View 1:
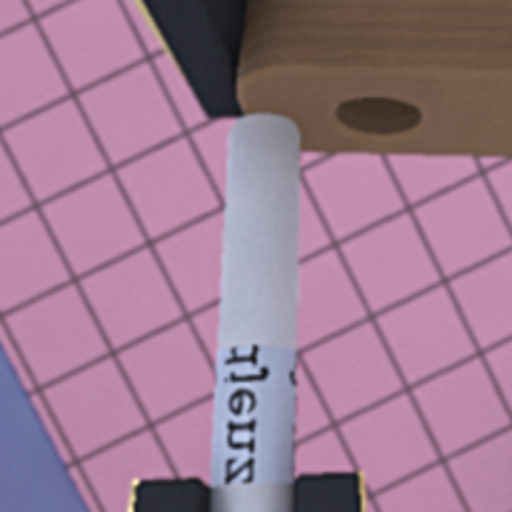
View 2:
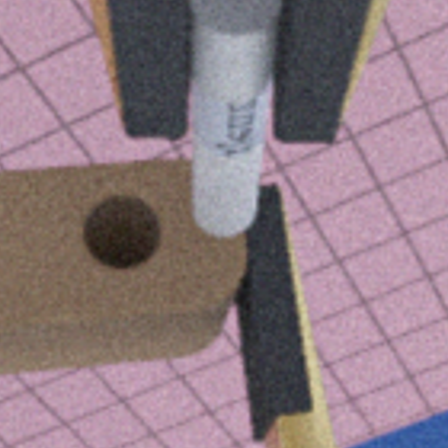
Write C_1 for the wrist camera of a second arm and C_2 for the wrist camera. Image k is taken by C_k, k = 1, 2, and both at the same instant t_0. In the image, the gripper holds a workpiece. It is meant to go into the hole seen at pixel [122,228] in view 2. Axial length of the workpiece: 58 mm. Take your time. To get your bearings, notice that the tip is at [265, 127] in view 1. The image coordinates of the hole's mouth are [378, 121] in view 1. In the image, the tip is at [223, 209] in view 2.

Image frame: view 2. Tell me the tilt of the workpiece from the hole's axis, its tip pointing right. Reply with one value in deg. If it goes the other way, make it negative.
4

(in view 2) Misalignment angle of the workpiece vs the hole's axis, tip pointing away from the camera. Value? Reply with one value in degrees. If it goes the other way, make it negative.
0

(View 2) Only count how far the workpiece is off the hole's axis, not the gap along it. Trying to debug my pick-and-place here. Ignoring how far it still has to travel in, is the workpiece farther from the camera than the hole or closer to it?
Farther

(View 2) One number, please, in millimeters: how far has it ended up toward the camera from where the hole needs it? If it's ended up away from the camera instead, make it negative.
-4.9 mm

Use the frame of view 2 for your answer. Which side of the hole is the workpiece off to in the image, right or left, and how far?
Right, 13.8 mm

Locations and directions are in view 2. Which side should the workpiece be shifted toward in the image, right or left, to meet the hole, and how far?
Left, 13.8 mm
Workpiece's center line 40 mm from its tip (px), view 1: [254, 454]
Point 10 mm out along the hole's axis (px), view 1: [374, 194]
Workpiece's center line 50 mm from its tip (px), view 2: [233, 35]
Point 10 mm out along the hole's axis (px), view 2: [122, 203]
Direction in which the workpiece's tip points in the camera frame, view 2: [-0.02, 0.39, 0.92]
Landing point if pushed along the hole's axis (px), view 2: [223, 210]
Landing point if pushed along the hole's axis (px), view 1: [265, 124]

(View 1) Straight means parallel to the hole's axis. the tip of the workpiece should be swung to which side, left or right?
right

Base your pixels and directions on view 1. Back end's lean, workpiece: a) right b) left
a
